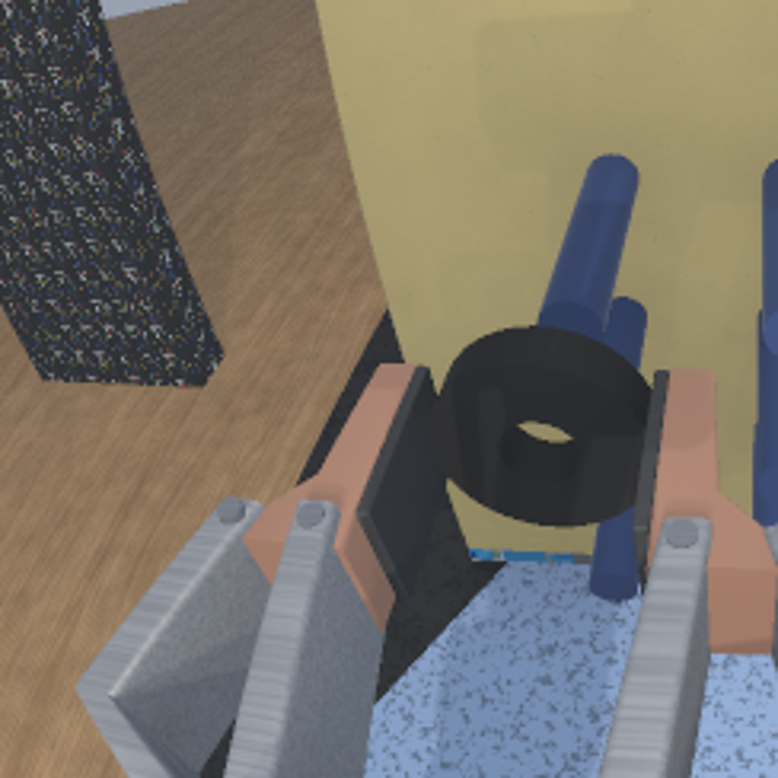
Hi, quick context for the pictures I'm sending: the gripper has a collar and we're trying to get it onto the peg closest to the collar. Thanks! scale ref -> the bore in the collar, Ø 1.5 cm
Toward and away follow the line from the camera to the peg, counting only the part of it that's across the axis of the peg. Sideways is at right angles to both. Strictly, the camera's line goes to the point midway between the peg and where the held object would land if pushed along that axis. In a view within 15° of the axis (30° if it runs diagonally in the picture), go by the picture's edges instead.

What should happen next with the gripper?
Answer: It's lined up and straight, so slide it straight on.
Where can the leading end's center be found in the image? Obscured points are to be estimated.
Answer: (550, 412)
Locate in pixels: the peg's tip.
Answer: (570, 329)
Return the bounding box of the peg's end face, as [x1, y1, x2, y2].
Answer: [536, 301, 604, 355]
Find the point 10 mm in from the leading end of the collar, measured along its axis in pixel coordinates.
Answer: (540, 452)
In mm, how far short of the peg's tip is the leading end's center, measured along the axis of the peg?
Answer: 24.3 mm
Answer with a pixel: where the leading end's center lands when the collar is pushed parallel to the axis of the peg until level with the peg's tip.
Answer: (571, 328)
